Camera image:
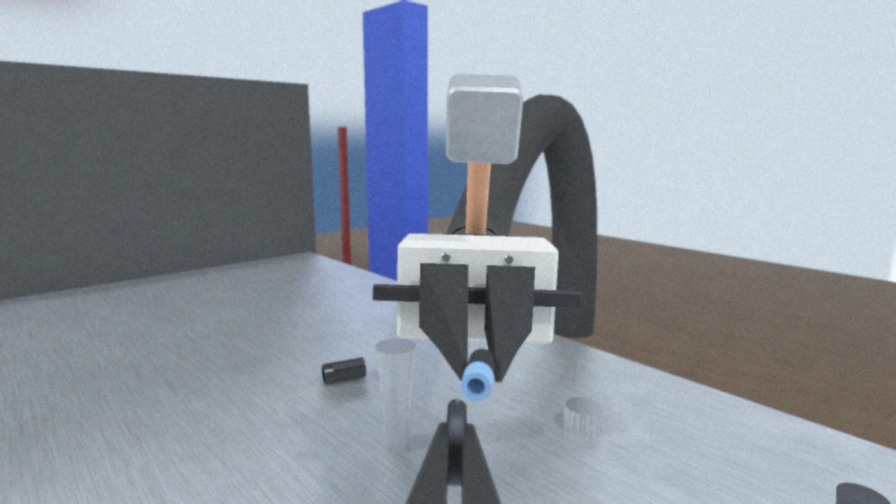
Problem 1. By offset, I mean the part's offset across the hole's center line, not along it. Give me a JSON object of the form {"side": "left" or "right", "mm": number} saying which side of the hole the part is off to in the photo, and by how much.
{"side": "left", "mm": 4}

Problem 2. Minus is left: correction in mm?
4 mm

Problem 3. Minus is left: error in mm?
-4 mm

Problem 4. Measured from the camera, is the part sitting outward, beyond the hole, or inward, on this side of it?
Inward

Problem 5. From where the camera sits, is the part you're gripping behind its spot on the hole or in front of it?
In front

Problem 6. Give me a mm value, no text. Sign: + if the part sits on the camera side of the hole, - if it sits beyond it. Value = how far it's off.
6

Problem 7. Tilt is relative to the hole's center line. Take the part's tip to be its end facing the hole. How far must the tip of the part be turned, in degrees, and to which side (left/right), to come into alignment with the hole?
7 degrees, right

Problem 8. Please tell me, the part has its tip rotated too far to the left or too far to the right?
Too far to the left.

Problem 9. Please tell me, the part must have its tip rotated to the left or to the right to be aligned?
To the right.
